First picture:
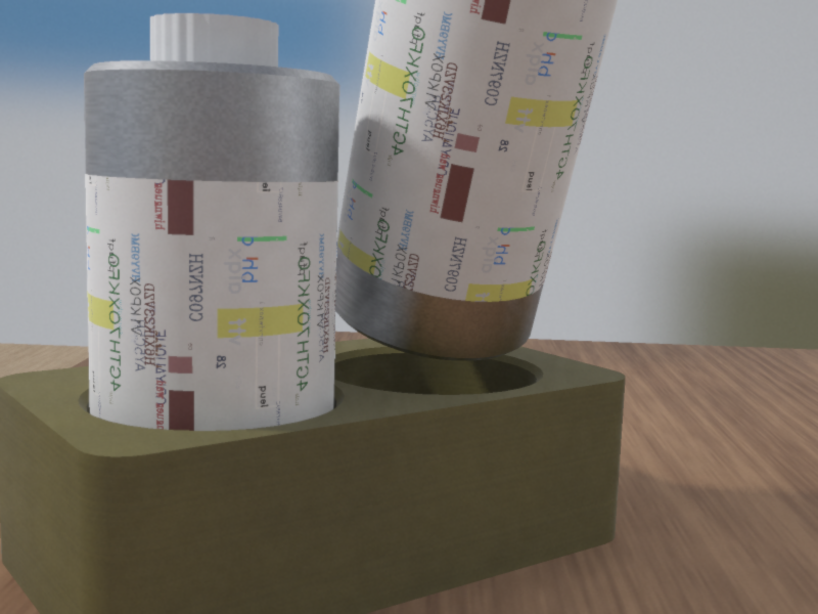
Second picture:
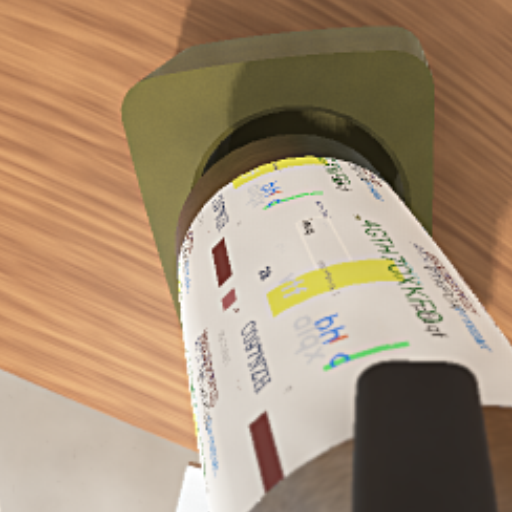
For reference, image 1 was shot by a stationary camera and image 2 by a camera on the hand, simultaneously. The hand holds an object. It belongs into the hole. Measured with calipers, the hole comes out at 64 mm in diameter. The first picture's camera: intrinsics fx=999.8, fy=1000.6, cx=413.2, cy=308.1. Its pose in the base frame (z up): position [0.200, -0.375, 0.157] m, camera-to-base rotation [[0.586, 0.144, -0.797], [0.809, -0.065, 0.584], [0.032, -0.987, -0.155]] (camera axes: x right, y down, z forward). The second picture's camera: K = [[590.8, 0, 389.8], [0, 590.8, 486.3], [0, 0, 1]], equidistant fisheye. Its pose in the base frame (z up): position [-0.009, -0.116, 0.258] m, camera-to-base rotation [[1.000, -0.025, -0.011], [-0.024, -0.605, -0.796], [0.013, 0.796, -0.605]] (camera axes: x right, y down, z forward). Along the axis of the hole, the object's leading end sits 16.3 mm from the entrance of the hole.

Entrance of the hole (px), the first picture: [430, 367]
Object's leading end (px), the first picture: [429, 313]
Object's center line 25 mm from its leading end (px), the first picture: [445, 237]
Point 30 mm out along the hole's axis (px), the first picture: [434, 269]
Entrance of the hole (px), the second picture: [299, 209]
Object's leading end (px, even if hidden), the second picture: [285, 234]
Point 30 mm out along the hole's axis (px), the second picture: [286, 258]
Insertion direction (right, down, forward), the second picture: [-0.01, -0.80, 0.60]
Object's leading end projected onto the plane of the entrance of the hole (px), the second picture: [292, 209]
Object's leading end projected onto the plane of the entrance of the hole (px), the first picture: [427, 366]
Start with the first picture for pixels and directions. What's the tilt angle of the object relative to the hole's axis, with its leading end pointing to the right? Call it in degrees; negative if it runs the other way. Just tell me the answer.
-9.0
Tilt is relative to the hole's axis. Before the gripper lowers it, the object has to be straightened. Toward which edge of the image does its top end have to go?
Left
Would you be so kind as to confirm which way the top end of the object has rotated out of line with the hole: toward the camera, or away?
Toward
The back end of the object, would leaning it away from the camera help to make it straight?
Yes
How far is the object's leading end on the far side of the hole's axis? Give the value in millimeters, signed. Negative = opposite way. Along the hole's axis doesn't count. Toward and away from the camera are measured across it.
1.7
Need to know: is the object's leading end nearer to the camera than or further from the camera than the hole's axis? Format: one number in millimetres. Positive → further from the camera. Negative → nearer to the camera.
1.7
